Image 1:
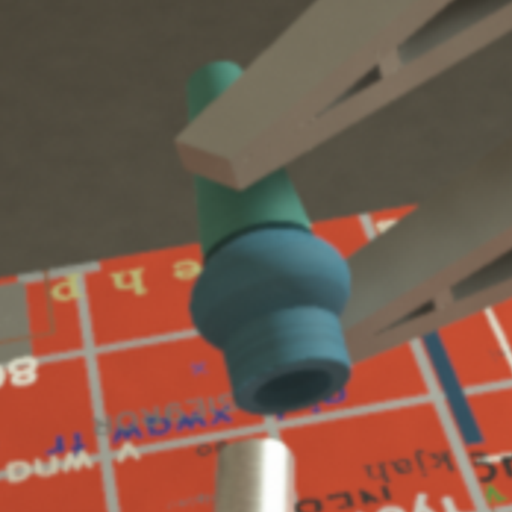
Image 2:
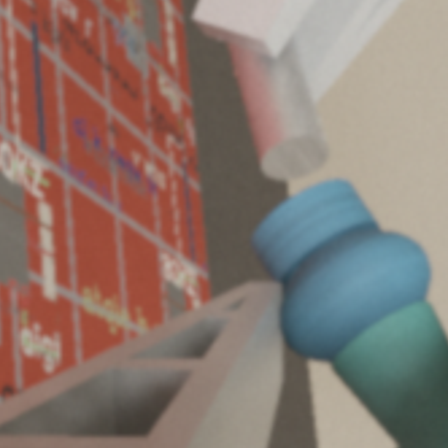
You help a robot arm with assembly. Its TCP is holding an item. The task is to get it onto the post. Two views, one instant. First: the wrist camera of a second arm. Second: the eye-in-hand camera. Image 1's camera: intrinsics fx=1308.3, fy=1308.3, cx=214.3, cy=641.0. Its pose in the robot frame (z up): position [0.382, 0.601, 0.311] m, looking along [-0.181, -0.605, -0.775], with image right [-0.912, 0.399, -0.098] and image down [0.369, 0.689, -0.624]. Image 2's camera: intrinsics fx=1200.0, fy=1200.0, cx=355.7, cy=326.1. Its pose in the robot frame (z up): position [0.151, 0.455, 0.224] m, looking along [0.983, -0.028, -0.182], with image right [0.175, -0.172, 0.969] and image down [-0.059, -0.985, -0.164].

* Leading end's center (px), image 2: (301, 215)
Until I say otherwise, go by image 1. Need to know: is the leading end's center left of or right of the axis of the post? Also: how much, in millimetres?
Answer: Right, 5 mm
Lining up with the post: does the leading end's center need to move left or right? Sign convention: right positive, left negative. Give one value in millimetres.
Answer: -5
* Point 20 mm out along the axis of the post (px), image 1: (259, 350)
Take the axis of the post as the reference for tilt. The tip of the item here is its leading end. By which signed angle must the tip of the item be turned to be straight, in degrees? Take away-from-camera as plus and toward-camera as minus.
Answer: -14°
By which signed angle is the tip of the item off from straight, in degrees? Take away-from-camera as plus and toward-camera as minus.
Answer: +14°
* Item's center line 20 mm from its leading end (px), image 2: (374, 325)
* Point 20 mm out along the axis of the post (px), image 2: (326, 265)
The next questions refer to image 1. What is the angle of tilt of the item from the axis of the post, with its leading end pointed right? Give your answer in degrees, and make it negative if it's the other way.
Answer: 15
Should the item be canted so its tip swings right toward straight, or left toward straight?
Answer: Left
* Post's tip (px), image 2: (295, 158)
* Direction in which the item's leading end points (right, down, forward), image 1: [0.22, 0.95, -0.24]
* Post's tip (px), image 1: (255, 462)
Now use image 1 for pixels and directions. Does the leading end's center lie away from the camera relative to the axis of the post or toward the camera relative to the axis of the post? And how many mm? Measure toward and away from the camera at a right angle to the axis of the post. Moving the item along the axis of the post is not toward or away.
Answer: Away, 1 mm
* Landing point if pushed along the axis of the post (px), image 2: (280, 143)
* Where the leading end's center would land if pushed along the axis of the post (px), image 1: (292, 465)
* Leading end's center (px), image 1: (293, 389)
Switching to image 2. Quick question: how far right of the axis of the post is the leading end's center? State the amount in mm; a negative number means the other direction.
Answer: -2
